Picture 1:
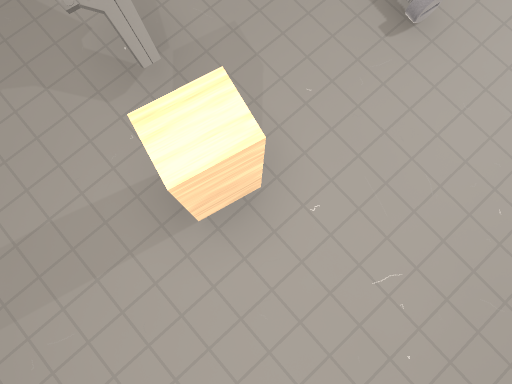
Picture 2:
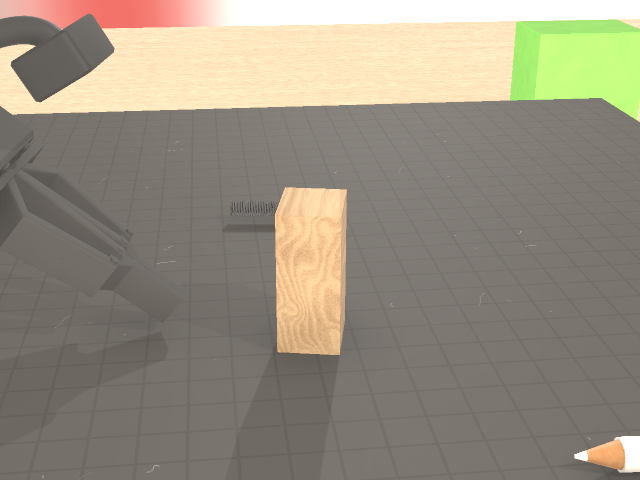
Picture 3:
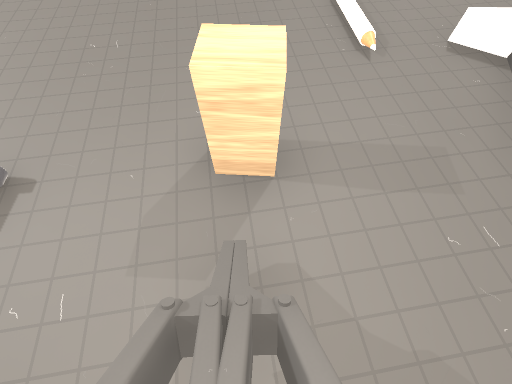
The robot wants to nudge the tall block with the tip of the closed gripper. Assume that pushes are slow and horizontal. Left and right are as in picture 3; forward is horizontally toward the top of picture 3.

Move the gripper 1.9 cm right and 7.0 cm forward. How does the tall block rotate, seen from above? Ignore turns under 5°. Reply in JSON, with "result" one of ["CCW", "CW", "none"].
{"result": "CCW"}

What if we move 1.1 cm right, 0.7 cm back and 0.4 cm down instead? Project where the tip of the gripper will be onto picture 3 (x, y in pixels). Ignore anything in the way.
(255, 271)

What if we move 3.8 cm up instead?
(228, 229)

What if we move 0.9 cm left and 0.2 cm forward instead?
(218, 252)

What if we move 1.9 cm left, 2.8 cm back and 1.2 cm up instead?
(186, 311)

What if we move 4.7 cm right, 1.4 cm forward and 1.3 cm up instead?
(326, 221)

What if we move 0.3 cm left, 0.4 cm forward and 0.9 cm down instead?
(231, 253)
